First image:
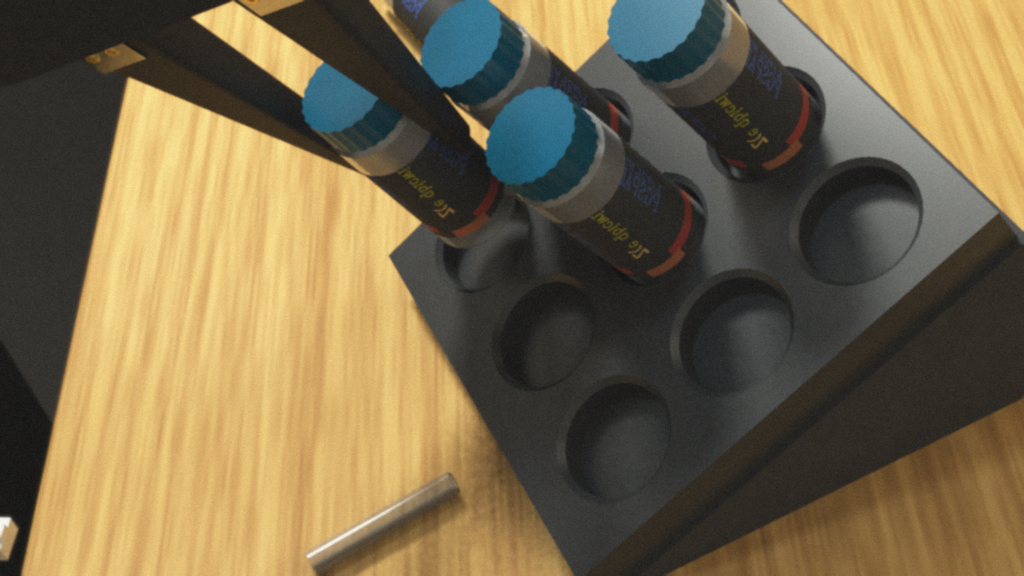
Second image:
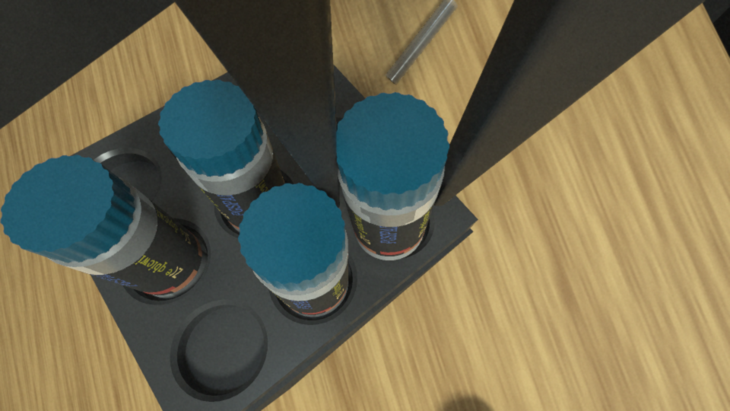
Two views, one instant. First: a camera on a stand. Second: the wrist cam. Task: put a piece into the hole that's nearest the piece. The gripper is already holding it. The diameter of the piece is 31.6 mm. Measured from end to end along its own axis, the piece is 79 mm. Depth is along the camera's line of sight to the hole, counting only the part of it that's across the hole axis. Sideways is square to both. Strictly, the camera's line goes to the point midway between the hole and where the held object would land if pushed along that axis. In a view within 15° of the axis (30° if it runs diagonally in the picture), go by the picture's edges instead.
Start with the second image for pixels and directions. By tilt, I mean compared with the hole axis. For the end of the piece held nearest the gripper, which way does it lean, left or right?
left
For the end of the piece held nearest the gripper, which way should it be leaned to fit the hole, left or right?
right
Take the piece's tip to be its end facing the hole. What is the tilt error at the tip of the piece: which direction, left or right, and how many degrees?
Right, 4°
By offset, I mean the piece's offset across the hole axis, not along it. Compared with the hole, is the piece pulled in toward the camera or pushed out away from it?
Pulled in
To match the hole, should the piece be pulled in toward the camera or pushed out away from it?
Pushed out
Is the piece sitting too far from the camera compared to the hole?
No
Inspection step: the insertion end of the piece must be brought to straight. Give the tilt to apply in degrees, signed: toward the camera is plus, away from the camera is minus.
4°
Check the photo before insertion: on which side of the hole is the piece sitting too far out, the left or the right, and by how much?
The left, 1 mm
